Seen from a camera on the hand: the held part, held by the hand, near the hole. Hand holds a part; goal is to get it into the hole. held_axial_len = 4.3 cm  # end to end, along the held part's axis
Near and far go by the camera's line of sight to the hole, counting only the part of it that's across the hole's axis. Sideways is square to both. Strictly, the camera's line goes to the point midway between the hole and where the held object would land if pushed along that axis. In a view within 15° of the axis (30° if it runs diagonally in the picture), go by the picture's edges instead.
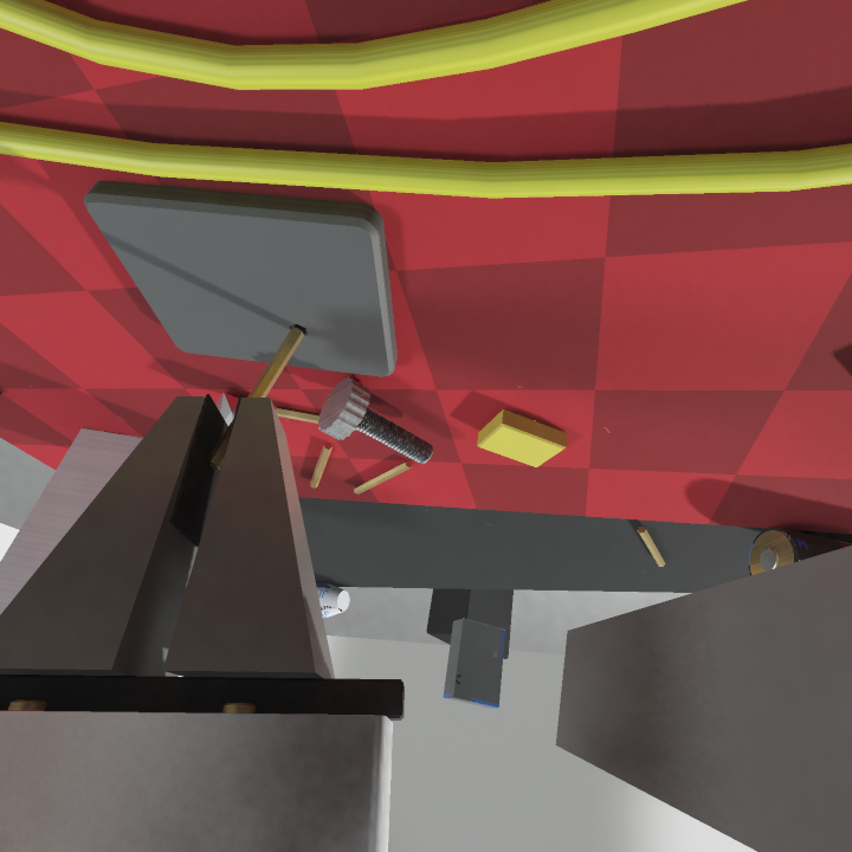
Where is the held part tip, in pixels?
[298, 331]
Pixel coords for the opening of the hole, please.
[298, 330]
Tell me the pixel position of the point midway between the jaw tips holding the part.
[235, 413]
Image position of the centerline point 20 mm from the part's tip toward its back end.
[261, 389]
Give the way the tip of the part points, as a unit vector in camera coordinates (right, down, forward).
[0.35, -0.81, 0.46]
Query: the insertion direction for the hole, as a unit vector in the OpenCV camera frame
[0.17, -0.84, 0.52]
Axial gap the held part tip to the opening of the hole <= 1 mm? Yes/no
Yes
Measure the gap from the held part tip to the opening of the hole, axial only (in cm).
0.04
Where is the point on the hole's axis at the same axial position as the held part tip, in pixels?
[298, 331]
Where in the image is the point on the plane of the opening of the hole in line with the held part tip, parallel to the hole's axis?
[298, 330]
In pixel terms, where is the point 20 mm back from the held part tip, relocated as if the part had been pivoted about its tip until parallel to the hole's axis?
[274, 390]
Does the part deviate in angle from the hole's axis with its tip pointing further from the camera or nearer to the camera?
Nearer
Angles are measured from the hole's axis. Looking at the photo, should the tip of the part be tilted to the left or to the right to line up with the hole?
To the left.
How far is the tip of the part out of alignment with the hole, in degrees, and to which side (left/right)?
9 degrees, right
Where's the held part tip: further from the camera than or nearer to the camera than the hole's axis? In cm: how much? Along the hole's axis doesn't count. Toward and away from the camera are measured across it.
0.02 cm nearer
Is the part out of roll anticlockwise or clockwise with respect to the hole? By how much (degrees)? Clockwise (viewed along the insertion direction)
Can't tell exactly from this view: somewhere between 18° clockwise and 16° anticlockwise. I'd look again from closer, or from another side.
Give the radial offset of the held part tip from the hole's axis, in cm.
0.02
